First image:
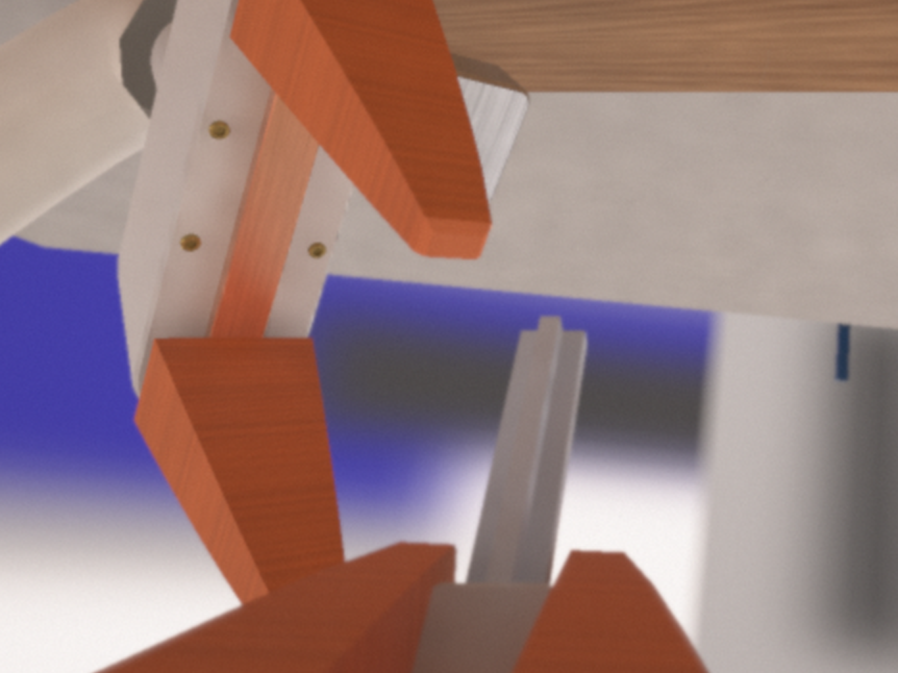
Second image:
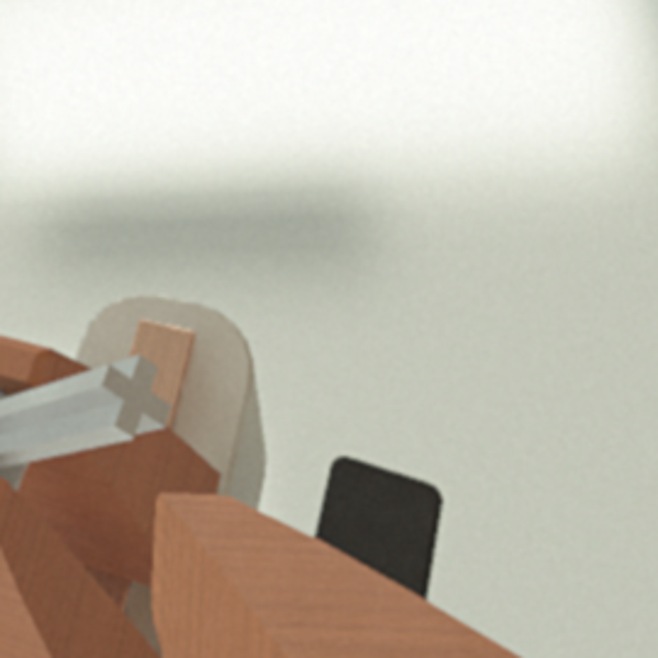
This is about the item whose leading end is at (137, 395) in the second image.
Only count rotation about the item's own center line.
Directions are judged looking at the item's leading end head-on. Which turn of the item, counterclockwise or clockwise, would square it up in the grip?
Counterclockwise
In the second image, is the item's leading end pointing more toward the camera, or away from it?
Toward
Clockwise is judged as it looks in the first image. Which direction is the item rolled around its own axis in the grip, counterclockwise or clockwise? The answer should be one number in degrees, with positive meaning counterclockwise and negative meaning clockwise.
4
